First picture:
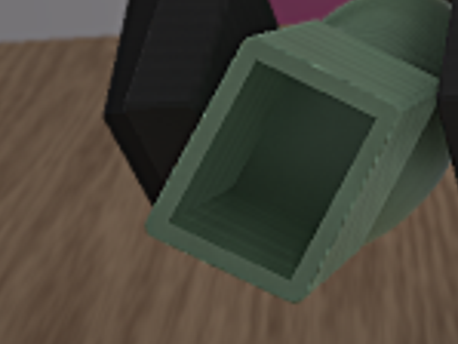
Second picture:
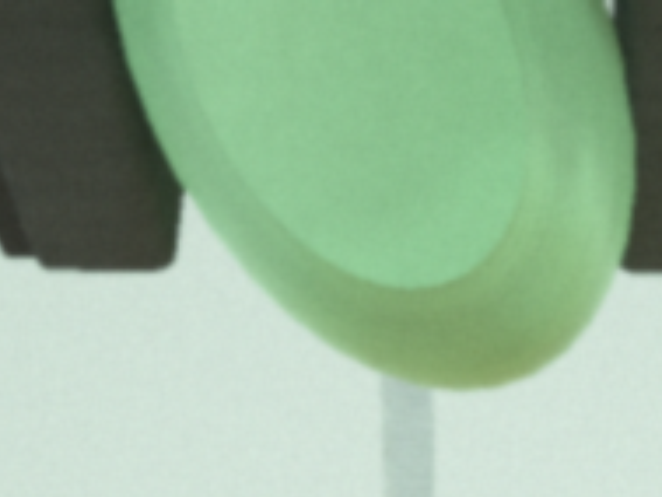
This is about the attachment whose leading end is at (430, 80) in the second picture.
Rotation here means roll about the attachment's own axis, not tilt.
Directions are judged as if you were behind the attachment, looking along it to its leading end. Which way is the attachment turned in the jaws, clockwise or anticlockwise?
anticlockwise
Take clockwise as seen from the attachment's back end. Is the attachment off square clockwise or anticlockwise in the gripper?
anticlockwise
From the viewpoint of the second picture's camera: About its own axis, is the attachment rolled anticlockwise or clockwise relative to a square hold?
anticlockwise
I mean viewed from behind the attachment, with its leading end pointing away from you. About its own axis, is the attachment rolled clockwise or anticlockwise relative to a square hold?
anticlockwise
